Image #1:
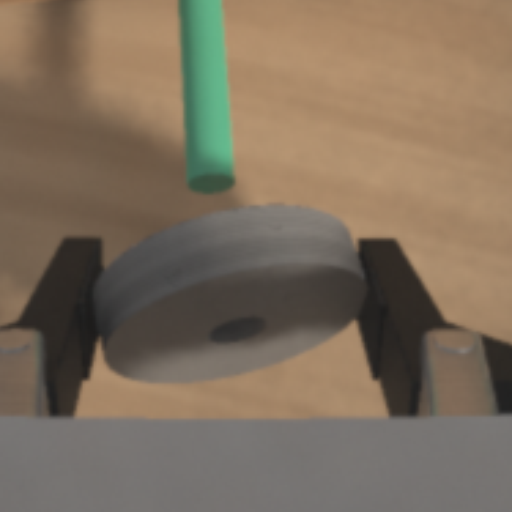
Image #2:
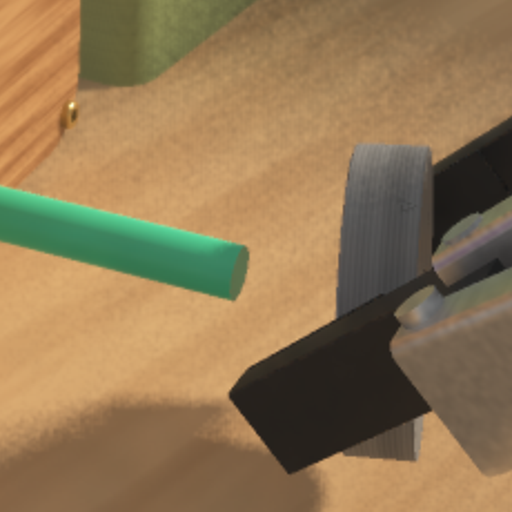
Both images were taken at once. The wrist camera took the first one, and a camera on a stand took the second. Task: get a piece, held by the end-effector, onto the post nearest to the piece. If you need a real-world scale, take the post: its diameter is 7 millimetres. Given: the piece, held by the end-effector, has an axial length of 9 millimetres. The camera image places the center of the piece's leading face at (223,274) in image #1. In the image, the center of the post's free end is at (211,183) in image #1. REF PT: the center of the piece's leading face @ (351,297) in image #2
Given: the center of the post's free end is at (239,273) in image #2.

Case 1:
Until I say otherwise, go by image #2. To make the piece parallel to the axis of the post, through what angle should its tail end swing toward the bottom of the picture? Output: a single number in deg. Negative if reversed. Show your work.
Leading end at (351,297)
10 mm back along its center line: (435,302)
If it were straight, that would be at (432,317)
The difference has a component of 15.2 px toward the top of the picture
At about 8.44 px/mm, that's 15.2 / 8.44 = 1.8 mm
Its tail end leans asin(1.8 / 10) = 10° that way, so its leading end points toward the bottom of the picture
So: +10
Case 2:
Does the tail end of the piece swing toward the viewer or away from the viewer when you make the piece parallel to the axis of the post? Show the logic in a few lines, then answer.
If it were straight, the piece would be seen about 80° from end-on
It's seen about 85° from end-on
Its tail end leans 85 - 80 = 5° away from the viewer, so its leading end points toward the viewer
So: toward
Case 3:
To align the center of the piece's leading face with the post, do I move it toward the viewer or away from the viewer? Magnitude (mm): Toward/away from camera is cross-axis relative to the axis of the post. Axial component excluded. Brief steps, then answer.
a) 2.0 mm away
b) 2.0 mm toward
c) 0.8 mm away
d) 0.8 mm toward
Image #2: leading end at (351,297), post at (239,273)
Image #1: leading end at (223,274), post at (211,183)
Let g be the gap along the axis, d the offset away from image #2's camera, and s the offset downward in image #2
s ≈ -0.5 mm
In image #2 it looks 13.7 mm out along the axis: 0.97 g + 0.25 d = 13.7
In image #1 it looks 0.9 mm across the axis (right is positive): 0.82 d - 0.57 s = 0.9
Solving: g = 13.9 mm, d = 0.8 mm
So: d
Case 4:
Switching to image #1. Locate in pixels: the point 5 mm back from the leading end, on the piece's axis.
(231,306)
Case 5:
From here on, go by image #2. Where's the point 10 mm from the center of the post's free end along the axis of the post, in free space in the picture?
(317,292)
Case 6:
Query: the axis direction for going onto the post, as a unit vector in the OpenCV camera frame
[-0.93, -0.20, 0.32]
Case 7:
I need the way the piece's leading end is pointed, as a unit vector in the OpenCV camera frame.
[-0.98, -0.03, 0.21]
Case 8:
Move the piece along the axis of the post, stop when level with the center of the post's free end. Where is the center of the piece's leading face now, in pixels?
(241,270)
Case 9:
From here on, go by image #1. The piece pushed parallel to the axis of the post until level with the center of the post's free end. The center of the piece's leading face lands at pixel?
(217,183)
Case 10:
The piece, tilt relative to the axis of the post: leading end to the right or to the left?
left
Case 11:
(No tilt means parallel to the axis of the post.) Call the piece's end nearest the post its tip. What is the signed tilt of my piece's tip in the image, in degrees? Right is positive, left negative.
-10°
